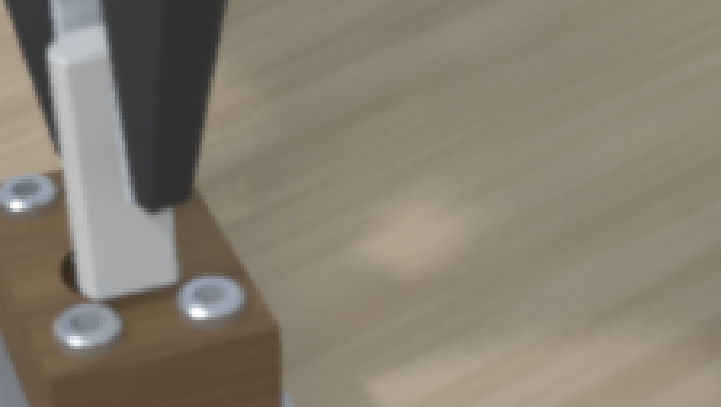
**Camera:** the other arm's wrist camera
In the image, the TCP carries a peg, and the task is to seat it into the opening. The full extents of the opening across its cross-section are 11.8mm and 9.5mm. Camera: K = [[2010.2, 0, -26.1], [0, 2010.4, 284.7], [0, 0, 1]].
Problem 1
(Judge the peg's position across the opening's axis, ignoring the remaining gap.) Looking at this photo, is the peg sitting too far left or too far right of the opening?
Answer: It's sitting too far right.
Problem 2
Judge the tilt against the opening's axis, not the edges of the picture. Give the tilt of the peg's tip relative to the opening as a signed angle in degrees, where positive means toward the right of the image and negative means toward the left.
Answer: +2°
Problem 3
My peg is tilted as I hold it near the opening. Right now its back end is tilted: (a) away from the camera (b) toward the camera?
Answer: a
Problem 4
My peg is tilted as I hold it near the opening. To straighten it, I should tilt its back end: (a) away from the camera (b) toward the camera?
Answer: b
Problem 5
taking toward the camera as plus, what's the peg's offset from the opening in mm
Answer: +5 mm
